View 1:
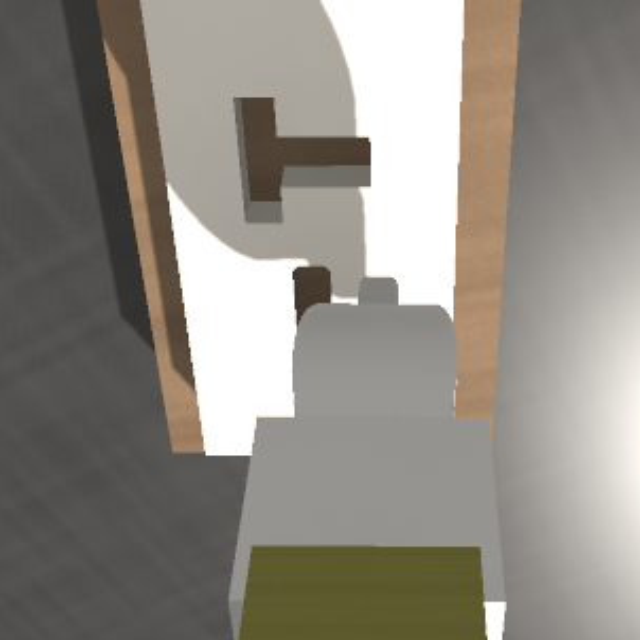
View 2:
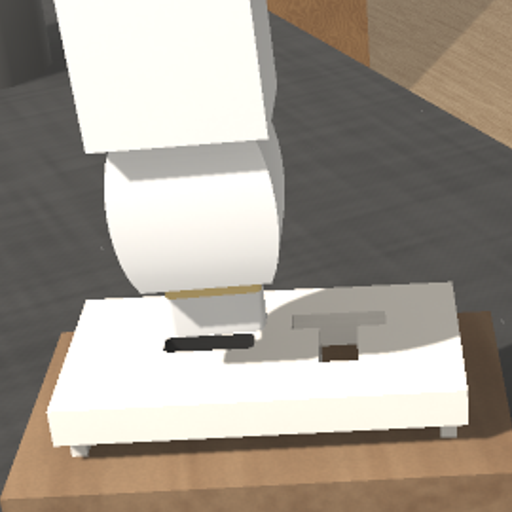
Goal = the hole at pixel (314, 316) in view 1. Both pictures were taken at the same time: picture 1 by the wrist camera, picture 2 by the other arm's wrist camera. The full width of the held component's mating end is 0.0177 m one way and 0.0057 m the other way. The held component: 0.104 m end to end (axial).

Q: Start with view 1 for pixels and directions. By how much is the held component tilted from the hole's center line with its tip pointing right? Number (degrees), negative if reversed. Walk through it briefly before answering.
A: Tip at (378, 325)
50 mm back along its center line: (372, 560)
If it were straight, that would be at (376, 549)
The difference has a component of 2.7 px left
At about 8.51 px/mm, that's 2.7 / 8.51 = 0.3 mm
Its tail end leans asin(0.3 / 50) = 0° that way
Final answer: 0

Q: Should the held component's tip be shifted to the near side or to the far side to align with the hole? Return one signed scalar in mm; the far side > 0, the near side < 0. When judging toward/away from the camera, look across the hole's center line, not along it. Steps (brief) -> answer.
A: View 1: tip at (378, 325), hole at (314, 316)
View 2: tip at (220, 327), hole at (209, 342)
Let g be the gap along the axis, d the offset away from view 1's camera, and s the offset to the right in view 1
s ≈ 10.1 mm
In view 1 it looks 0.2 mm out along the axis: 0.51 g + 0.86 d - 0.05 s = 0.2
In view 2 it looks 2.6 mm out along the axis: 0.87 g + 0.12 d - 0.49 s = 2.6
Solving: g = 9.3 mm, d = -4.7 mm
Final answer: 4.7

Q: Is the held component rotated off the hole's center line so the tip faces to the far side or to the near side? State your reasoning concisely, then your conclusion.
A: If it were straight, the held component would be seen about 31° from end-on
It's seen about 33° from end-on
Its tail end leans 33 - 31 = 2° to the far side, so its tip points to the near side
Final answer: Near side
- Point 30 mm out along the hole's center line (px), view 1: (303, 428)
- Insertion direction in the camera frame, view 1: [0.00, -0.65, 0.76]
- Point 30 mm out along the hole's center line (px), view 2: (192, 205)
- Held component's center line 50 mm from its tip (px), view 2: (178, 72)
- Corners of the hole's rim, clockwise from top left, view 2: (166, 337), (255, 333), (253, 348), (162, 352)
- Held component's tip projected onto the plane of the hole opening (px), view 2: (225, 369)
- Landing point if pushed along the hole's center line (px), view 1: (379, 293)
